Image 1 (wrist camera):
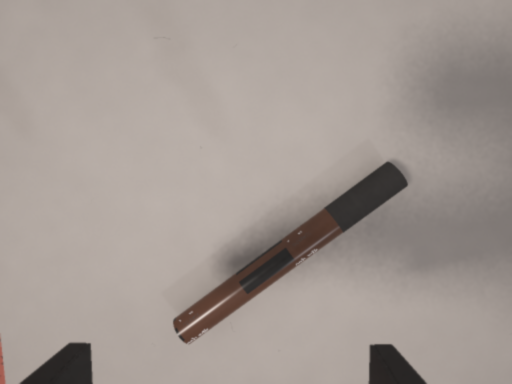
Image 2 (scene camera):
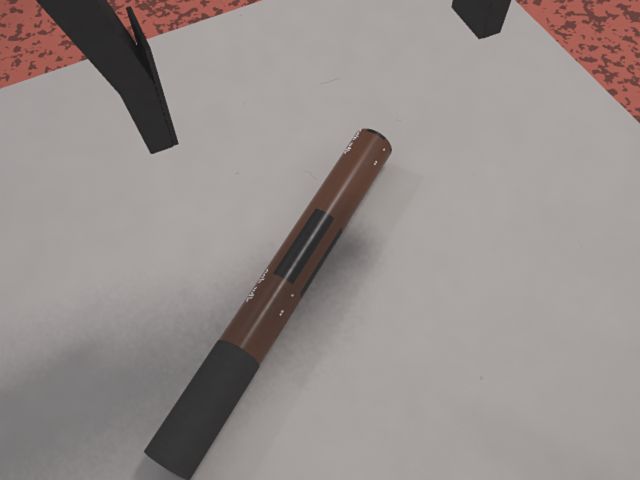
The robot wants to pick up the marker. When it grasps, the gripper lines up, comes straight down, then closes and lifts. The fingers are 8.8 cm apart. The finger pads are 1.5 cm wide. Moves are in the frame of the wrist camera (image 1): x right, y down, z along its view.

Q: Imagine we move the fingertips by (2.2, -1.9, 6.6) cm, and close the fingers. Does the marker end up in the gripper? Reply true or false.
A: false

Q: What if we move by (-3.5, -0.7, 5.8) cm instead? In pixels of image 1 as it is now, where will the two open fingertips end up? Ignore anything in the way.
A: (76, 290) and (256, 290)

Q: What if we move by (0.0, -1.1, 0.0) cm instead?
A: (92, 332) and (368, 333)
